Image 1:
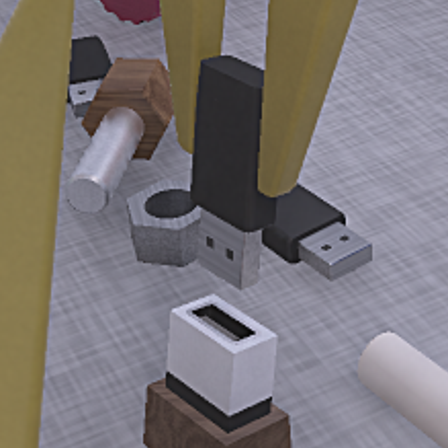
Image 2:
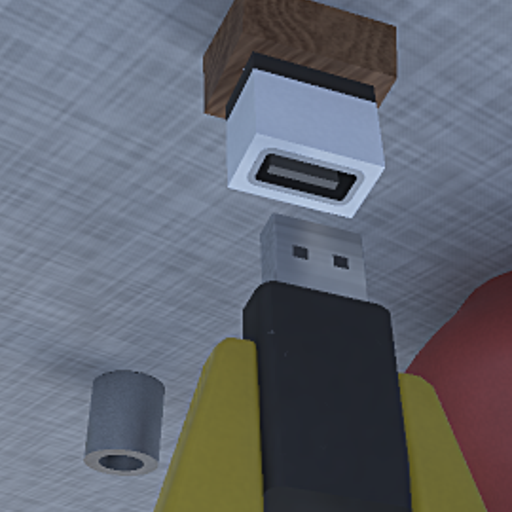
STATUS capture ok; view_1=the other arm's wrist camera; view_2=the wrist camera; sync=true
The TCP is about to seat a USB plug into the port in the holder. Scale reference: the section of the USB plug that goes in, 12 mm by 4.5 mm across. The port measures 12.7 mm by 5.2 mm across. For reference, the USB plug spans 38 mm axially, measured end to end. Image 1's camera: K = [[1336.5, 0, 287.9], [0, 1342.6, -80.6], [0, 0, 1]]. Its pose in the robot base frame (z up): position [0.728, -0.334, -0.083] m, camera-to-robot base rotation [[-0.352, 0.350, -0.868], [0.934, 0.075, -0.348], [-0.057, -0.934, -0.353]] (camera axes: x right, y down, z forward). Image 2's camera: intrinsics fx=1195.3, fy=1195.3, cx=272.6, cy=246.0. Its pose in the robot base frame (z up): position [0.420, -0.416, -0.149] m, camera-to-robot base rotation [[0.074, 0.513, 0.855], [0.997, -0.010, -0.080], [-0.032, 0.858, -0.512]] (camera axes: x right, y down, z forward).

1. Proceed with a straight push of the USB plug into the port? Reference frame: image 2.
Yes. It's lined up and straight, so push it straight in.
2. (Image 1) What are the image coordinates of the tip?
(227, 274)
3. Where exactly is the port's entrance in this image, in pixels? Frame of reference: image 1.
(223, 322)
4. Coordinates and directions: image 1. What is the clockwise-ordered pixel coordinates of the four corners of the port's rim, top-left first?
(190, 311), (211, 303), (257, 333), (235, 342)
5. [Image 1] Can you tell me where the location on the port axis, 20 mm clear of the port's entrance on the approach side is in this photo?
(231, 220)
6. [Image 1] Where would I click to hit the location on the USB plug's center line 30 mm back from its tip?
(239, 117)
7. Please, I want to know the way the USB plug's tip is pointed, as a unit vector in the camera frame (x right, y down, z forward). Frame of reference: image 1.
[-0.08, 0.97, 0.23]
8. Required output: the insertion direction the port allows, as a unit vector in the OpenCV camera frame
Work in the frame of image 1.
[-0.08, 0.97, 0.23]
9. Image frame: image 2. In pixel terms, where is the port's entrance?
(305, 177)
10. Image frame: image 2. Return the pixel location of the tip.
(310, 233)
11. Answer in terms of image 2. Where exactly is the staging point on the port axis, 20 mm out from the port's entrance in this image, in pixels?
(315, 298)
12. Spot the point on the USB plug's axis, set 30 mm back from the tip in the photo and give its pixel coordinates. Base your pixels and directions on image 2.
(326, 441)
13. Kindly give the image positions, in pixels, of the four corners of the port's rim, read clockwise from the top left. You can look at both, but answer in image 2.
(267, 152), (358, 175), (342, 201), (252, 179)
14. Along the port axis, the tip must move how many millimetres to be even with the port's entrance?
10 mm
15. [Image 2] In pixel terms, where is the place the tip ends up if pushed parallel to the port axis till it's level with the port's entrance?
(306, 177)
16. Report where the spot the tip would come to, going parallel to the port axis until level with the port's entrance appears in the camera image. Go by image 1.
(223, 322)
